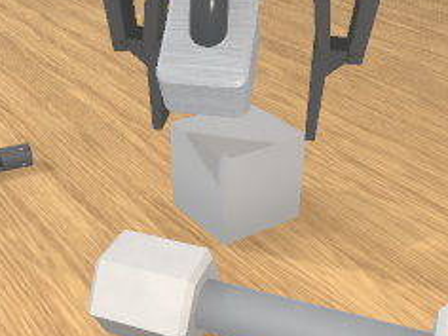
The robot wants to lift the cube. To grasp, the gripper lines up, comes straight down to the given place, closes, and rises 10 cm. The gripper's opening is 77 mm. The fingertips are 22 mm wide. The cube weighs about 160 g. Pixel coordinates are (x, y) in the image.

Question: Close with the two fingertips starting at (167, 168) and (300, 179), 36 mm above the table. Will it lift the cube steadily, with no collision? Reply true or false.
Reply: false
